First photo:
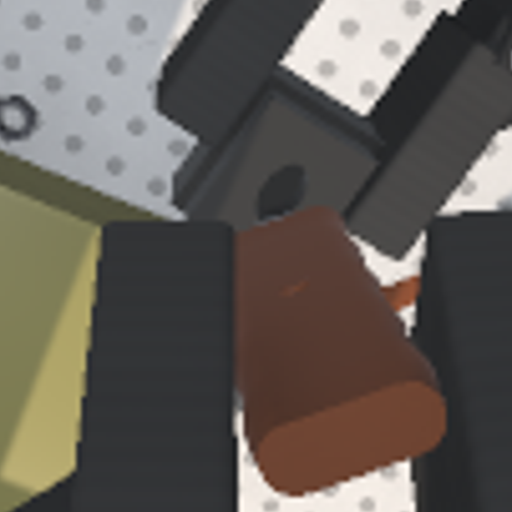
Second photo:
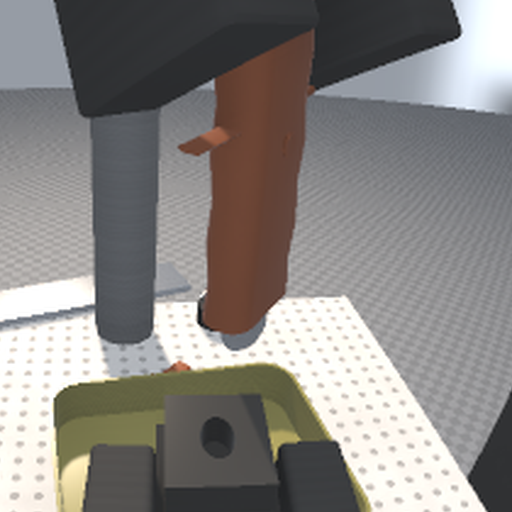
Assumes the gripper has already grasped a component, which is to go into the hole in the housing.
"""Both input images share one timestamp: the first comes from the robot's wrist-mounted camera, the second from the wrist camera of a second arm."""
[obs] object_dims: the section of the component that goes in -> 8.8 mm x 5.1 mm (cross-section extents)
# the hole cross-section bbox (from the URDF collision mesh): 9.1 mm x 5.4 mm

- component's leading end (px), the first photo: [276, 234]
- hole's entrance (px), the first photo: [281, 193]
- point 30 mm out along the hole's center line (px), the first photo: [302, 278]
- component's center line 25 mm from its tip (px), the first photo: [303, 307]
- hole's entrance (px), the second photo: [217, 437]
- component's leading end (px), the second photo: [242, 335]
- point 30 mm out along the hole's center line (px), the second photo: [228, 267]
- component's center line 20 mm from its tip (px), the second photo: [255, 201]
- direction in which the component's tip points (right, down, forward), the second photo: [-0.01, 0.86, 0.51]
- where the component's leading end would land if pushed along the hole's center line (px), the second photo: [233, 436]
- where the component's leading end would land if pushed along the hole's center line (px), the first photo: [266, 184]
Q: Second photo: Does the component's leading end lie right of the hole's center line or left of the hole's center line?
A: right
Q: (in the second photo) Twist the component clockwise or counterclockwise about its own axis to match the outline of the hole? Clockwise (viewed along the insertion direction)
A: counterclockwise
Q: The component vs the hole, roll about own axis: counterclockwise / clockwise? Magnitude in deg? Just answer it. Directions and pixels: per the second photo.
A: 37° clockwise
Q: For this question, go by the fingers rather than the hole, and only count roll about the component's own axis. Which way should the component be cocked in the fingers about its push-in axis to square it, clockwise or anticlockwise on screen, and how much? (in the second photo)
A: clockwise, 19°
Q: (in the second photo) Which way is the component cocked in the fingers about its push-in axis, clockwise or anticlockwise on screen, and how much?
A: anticlockwise, 19°
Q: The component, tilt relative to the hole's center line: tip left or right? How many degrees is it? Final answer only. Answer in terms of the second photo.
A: 1° left
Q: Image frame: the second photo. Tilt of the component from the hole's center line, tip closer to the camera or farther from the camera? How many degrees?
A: 4° farther
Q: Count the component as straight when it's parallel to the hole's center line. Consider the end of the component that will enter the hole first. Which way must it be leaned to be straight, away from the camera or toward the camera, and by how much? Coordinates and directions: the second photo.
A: Toward the camera, 4°
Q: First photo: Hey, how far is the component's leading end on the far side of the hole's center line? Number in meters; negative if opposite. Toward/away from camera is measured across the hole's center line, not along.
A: -0.0018
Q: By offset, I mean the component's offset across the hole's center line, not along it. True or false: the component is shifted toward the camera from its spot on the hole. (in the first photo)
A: True
